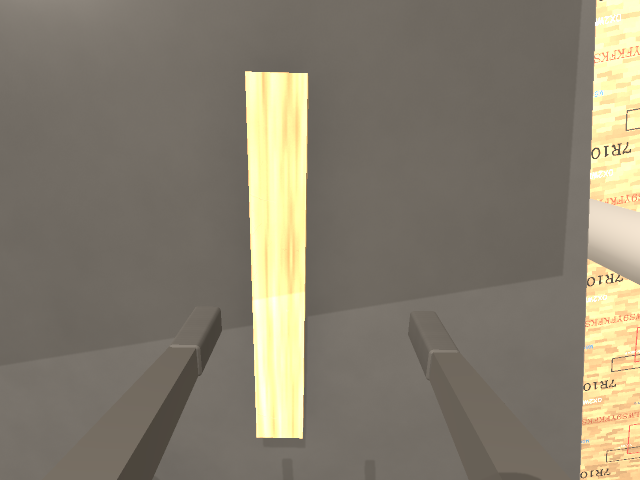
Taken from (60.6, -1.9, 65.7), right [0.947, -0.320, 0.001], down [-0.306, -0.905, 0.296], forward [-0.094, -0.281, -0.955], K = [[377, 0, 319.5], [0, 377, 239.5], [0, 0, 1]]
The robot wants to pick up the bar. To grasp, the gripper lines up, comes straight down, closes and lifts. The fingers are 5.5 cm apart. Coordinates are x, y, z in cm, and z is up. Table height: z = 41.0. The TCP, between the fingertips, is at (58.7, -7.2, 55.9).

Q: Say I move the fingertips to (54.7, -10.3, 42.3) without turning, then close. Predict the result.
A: It's held firmly, and lifts cleanly.
